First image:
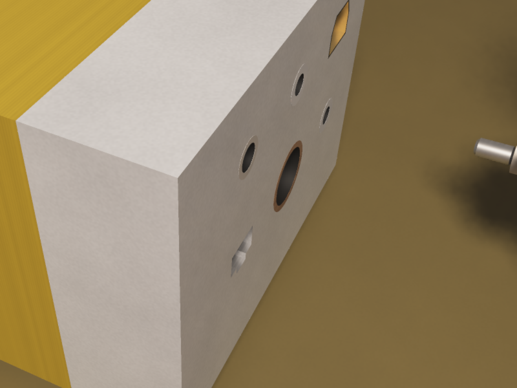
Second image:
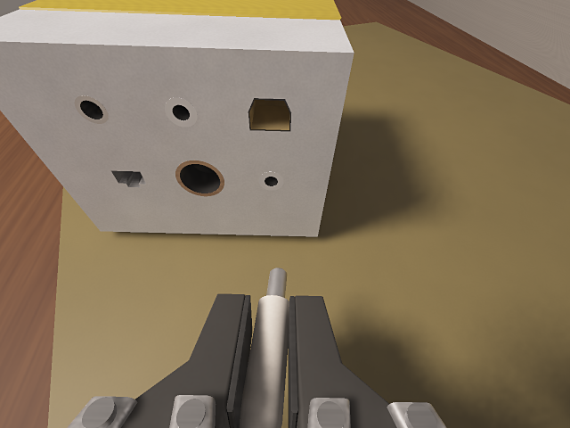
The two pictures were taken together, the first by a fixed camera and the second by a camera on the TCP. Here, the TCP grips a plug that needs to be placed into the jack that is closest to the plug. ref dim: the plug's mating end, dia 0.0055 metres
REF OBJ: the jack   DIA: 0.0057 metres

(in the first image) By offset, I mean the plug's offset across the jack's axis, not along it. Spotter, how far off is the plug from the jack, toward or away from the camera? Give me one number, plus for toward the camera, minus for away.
-2.4 mm

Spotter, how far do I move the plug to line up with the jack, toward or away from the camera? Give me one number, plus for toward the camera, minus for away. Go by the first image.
+2.4 mm

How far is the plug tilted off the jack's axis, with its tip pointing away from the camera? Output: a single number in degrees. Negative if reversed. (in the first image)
7

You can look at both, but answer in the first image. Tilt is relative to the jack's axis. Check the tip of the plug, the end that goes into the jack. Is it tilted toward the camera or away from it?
Away from it

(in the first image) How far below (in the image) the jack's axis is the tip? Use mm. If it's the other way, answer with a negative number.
-4.3

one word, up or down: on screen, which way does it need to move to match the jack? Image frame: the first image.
down
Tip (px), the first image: (475, 146)
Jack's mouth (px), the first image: (326, 115)
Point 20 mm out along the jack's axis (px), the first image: (390, 135)
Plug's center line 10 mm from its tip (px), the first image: (510, 155)
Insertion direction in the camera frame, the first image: [-0.91, -0.32, 0.25]
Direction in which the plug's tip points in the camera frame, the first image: [-0.88, -0.29, 0.37]
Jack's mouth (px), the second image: (271, 181)
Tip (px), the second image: (278, 271)
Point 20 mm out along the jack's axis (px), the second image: (268, 217)
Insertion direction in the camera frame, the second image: [0.01, -0.76, 0.65]
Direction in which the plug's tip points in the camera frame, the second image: [0.09, -0.68, 0.72]
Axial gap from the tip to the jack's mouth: 43.8 mm
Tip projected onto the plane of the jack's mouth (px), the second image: (281, 178)
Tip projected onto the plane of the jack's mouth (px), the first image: (331, 102)

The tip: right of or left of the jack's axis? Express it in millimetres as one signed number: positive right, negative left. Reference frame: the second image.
4.4

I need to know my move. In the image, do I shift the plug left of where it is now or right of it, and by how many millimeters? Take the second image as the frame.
Left of it, 4.4 mm
